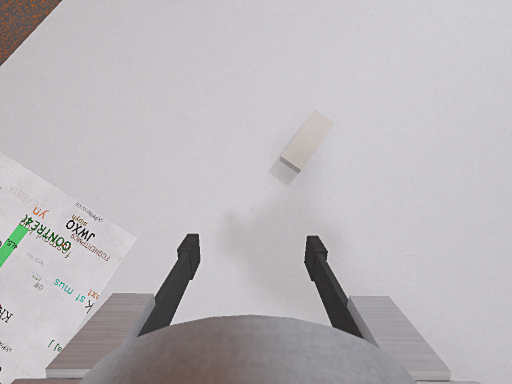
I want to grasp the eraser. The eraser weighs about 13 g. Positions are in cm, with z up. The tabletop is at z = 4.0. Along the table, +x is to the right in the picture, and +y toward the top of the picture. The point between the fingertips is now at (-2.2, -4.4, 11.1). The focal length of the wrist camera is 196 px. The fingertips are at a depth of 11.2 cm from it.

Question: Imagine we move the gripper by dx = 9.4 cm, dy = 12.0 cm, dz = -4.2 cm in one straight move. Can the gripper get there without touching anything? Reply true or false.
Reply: true
